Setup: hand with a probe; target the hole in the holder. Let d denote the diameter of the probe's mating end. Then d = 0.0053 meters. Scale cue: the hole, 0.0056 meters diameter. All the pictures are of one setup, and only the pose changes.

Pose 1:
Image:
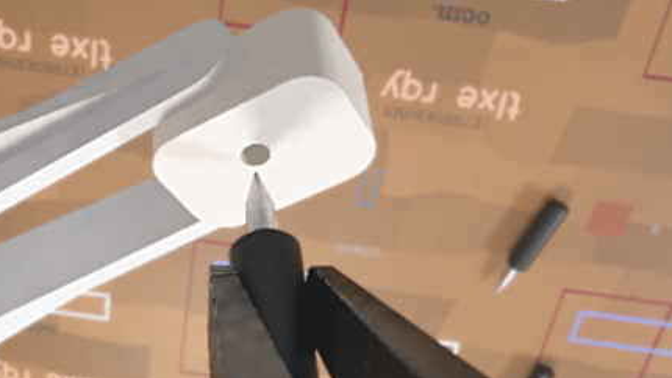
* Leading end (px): (255, 173)

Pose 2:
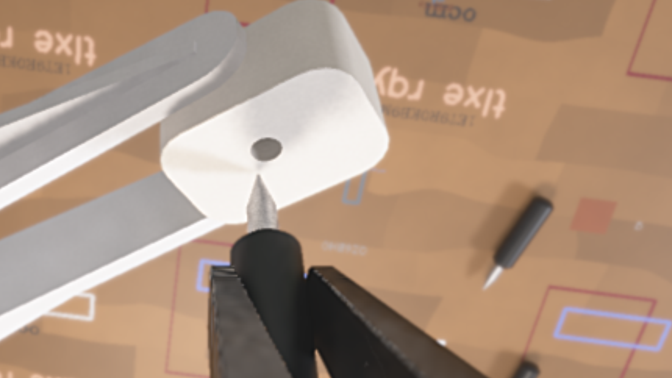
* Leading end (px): (258, 175)
